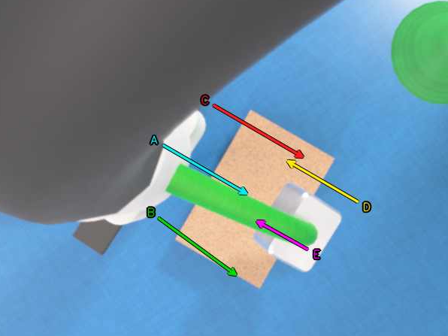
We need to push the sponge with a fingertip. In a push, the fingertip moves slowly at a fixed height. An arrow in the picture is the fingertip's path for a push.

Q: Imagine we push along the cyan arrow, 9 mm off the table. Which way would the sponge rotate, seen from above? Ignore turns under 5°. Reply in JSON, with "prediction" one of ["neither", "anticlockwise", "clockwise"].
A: {"prediction": "neither"}
